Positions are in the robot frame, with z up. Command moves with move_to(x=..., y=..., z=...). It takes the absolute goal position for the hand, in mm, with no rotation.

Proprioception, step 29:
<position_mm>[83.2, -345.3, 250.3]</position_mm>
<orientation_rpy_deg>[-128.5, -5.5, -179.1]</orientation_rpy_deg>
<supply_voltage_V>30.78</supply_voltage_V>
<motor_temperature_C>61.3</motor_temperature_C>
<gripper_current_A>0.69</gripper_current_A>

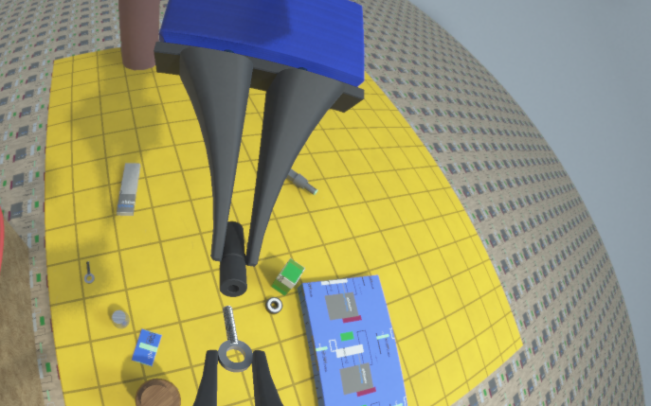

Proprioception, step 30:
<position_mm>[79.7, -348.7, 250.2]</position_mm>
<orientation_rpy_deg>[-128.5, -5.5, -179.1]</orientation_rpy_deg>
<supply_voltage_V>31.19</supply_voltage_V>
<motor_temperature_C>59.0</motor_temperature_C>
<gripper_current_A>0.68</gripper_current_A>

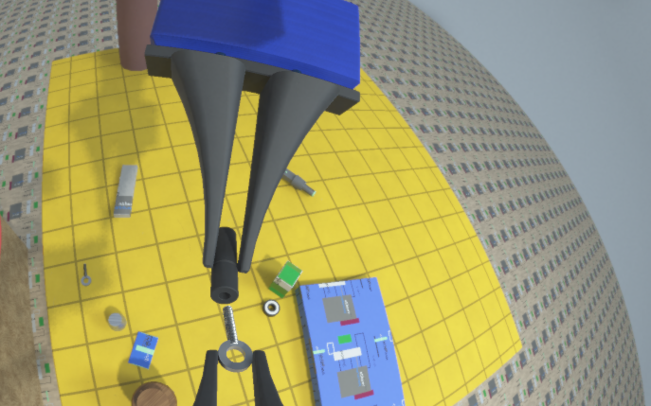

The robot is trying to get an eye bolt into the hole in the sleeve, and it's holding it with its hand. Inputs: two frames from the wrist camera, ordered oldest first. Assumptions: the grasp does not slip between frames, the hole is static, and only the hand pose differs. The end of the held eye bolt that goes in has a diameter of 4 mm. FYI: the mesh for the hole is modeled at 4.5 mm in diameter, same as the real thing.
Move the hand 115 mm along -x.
move_to(x=-35.3, y=-348.7, z=250.2)
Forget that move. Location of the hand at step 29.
[83.2, -345.3, 250.3]
